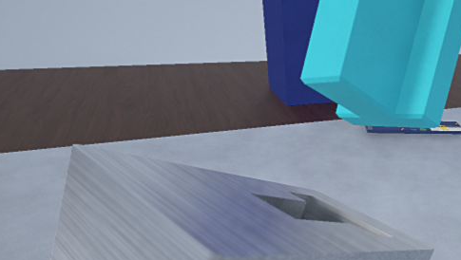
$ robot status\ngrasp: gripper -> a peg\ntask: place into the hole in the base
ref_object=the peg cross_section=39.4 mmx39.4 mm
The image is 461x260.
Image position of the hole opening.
(316, 210)
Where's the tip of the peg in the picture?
(359, 107)
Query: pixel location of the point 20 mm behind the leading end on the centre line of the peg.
(374, 47)
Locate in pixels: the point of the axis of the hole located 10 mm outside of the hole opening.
(325, 184)
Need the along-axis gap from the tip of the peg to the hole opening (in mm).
38.5
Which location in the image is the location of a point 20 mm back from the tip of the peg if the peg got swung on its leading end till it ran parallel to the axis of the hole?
(381, 46)
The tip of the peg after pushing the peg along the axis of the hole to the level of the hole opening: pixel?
(321, 213)
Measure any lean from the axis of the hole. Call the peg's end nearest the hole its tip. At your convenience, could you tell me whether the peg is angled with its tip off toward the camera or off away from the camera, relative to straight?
Toward
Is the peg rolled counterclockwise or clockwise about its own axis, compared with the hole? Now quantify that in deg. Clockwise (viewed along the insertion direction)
8° clockwise
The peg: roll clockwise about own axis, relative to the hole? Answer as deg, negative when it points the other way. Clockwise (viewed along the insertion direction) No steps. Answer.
8
